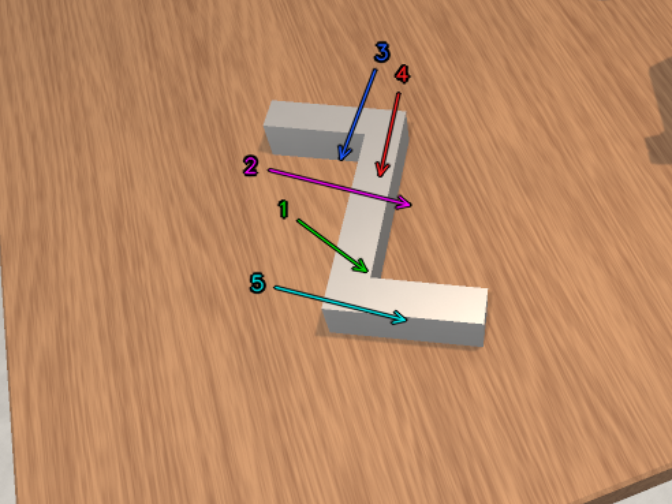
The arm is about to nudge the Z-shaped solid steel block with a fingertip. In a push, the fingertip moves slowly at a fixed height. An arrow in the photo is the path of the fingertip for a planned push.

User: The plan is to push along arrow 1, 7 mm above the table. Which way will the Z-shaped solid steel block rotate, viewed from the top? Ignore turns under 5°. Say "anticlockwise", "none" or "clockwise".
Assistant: anticlockwise
